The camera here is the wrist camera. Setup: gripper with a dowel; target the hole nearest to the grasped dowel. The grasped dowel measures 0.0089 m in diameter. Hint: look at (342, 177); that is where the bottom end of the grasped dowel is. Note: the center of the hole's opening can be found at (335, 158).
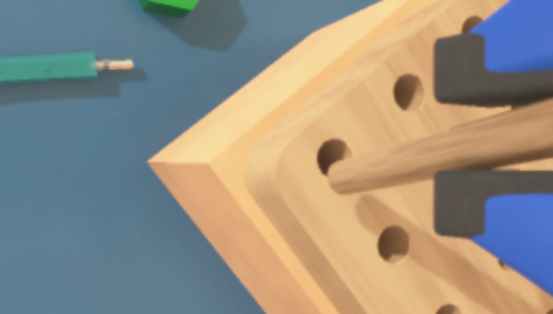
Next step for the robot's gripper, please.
Swing the dowel's back end 8° down in the image, pivoting on its leading end. Shift the dowel 5 mm up in the image and 3 mm away from the camera. Then push it straight in.
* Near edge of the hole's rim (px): (317, 158)
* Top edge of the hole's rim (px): (335, 138)
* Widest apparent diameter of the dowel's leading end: 35 px
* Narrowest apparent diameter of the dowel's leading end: 30 px
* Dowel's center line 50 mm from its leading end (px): (483, 144)
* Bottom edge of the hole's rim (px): (334, 178)
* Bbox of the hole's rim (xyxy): [317, 138, 352, 178]
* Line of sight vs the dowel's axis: 30°
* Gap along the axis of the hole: 10 mm
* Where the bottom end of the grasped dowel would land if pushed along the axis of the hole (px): (325, 176)
